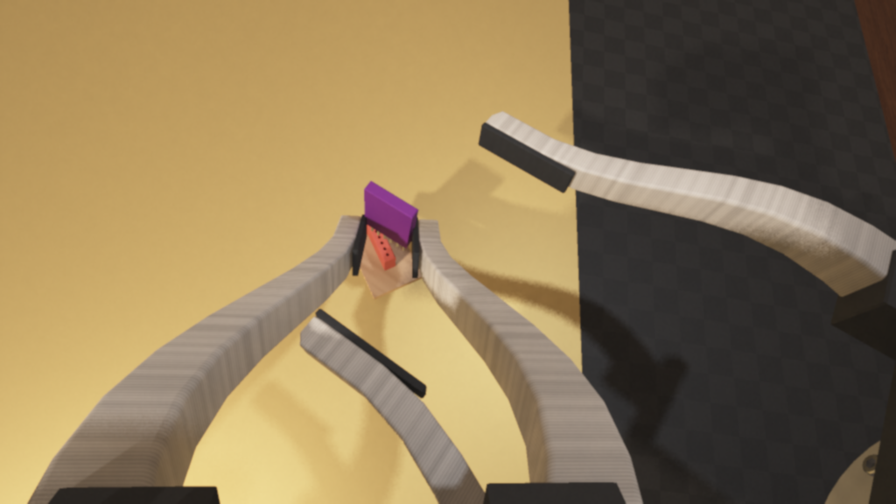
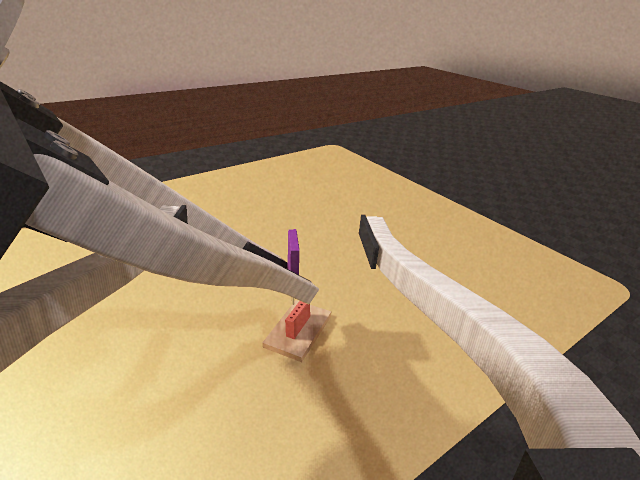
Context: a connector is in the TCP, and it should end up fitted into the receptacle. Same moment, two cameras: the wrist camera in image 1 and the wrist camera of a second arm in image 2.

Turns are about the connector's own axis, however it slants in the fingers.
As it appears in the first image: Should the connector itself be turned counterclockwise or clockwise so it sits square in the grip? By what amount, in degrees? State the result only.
Counterclockwise, 30.3 degrees
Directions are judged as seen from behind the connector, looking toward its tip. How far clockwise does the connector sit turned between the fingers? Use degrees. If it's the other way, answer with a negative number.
30.3
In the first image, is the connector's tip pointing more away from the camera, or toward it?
Away
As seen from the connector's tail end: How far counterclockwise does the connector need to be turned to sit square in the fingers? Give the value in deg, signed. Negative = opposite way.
30.3
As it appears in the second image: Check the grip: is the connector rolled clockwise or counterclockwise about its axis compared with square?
Clockwise
